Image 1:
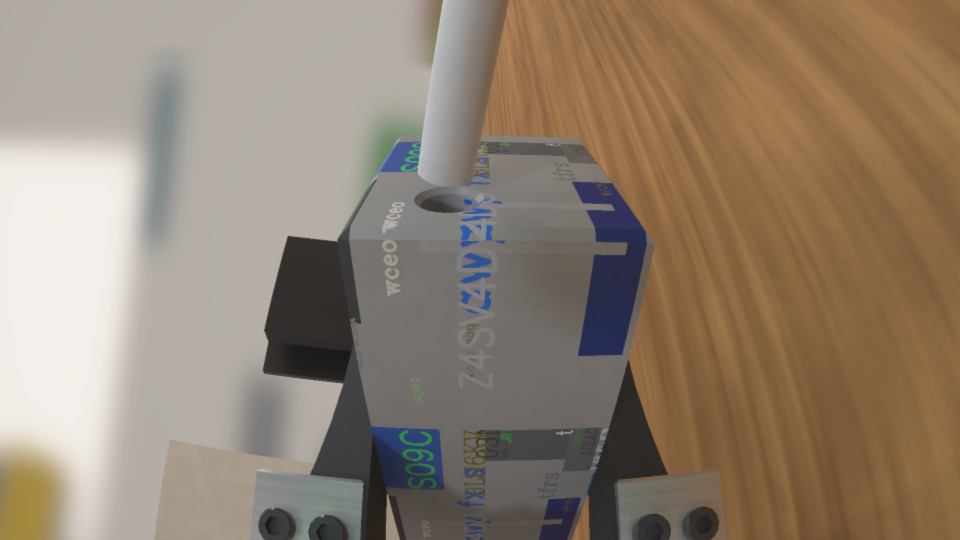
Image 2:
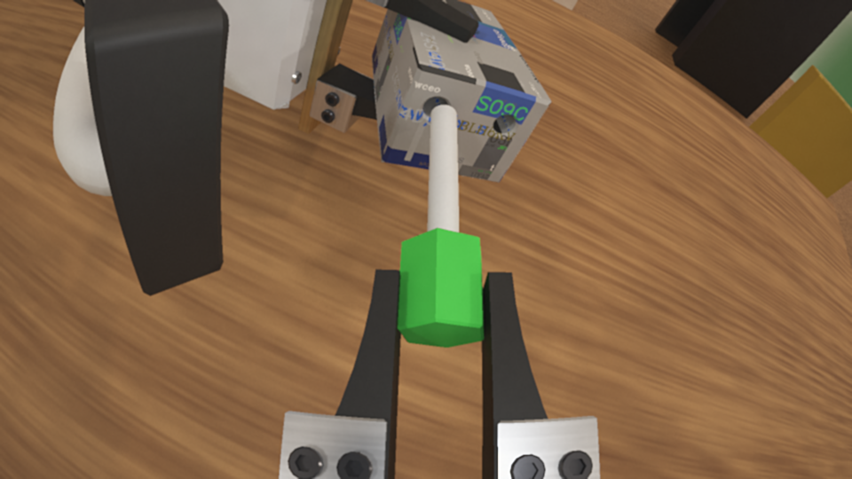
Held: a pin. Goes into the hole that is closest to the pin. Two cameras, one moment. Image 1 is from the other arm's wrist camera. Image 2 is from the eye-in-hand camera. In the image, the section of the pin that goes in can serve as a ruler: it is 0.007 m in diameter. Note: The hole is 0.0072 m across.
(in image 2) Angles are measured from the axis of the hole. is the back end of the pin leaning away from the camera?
yes
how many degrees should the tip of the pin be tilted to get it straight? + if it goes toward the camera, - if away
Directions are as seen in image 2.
-4°
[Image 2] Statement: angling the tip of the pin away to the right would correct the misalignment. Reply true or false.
false
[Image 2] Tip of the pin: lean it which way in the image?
Left
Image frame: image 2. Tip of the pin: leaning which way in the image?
Right
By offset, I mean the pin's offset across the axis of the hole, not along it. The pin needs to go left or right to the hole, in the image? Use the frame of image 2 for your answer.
Left
